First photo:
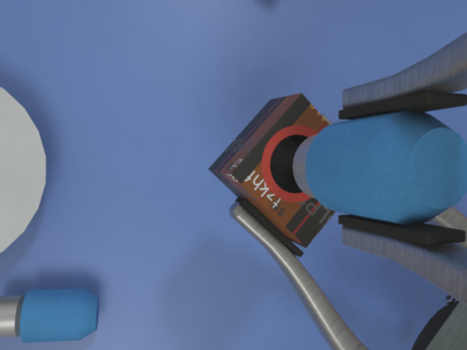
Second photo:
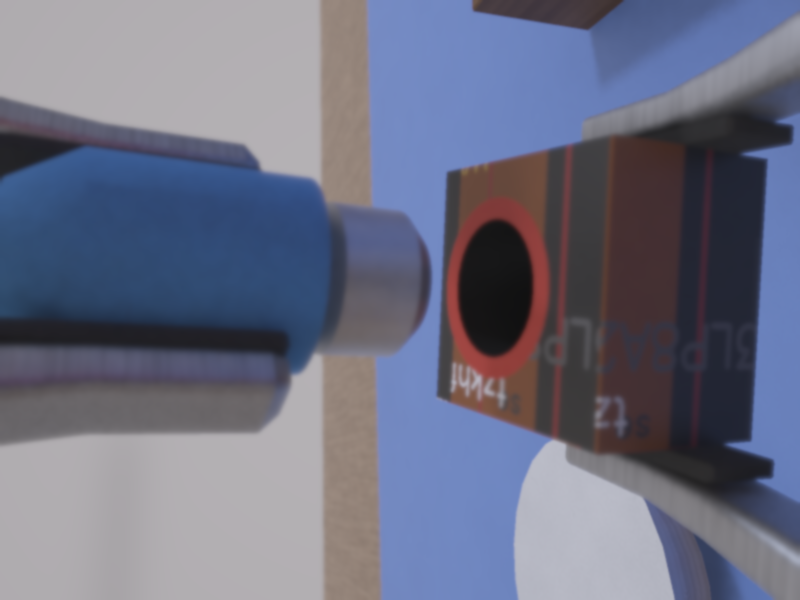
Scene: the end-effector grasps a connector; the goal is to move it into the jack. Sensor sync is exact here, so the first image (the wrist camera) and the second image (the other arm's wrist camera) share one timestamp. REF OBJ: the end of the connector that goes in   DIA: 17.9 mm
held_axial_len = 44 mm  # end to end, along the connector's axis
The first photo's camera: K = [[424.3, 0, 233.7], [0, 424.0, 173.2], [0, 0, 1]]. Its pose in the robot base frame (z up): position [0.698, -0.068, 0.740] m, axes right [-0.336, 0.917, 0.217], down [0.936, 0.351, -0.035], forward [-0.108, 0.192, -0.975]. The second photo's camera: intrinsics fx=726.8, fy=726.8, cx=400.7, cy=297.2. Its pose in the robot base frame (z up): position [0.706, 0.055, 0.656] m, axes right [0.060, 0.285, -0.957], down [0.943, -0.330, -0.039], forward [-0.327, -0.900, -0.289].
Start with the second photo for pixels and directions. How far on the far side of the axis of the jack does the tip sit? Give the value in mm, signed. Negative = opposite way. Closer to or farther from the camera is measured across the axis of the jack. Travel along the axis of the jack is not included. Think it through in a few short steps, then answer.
The second photo: tip at [409, 285], jack at [492, 288]
The first photo: tip at [317, 166], jack at [297, 164]
Let g be the gap along the axis, d the offset away from the second photo's camera, and s the offset downward in the second photo
s ≈ 0.0 mm
In the second photo it looks 10.2 mm out along the axis: 0.84 g + 0.55 d = 10.2
In the first photo it looks 5.6 mm out along the axis: 0.47 g - 0.72 d - 0.51 s = 5.6
Solving: g = 12.1 mm, d = 0.1 mm
Answer: 0.1
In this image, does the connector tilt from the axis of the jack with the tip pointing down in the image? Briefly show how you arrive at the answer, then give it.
Tip at [409, 285]
30 mm back along its center line: [153, 264]
If it were straight, that would be at [153, 275]
The difference has a component of 11.2 px up in the image
At about 9.47 px/mm, that's 11.2 / 9.47 = 1.2 mm
Its tail end leans asin(1.2 / 30) = 2° that way, so its tip points down in the image
Answer: Yes
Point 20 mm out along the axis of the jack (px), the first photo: [332, 168]
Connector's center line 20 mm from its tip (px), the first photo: [360, 167]
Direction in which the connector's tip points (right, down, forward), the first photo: [-0.33, -0.02, 0.95]
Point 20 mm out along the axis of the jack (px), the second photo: [349, 282]
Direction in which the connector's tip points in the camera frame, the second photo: [0.91, 0.07, 0.40]
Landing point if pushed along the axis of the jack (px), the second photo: [492, 288]
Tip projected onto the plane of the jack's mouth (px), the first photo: [296, 164]
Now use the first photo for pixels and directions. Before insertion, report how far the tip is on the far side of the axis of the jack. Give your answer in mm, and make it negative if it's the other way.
0.0
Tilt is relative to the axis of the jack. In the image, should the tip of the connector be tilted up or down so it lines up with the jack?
up
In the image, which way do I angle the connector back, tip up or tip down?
Tip up
